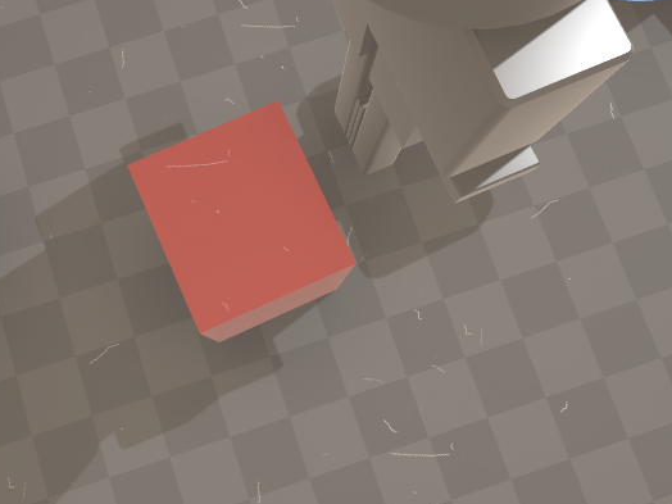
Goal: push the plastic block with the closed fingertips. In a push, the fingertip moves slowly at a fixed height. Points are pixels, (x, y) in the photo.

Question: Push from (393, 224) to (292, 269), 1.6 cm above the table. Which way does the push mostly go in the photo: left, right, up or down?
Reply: left

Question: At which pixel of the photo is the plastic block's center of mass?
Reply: (245, 235)

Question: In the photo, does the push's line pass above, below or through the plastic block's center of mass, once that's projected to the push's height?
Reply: Below it

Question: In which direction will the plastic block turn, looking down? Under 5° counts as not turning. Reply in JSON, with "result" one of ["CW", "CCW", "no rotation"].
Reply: {"result": "CW"}
